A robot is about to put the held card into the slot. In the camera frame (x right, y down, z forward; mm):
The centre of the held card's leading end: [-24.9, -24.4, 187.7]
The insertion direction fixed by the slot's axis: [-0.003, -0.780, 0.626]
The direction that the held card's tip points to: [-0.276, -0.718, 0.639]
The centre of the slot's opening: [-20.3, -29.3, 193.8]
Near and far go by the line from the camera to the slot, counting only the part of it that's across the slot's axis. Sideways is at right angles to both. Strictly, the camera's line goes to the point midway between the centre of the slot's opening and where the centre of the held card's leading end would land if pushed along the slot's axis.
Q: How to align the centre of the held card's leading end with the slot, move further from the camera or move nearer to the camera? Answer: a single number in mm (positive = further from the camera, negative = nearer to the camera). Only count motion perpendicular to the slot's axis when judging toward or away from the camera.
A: 0.9

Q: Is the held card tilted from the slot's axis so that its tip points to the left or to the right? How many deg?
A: 15° left

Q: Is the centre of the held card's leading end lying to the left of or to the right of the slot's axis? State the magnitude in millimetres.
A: 4.8 mm left

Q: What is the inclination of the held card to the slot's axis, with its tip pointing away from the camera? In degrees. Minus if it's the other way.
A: 6
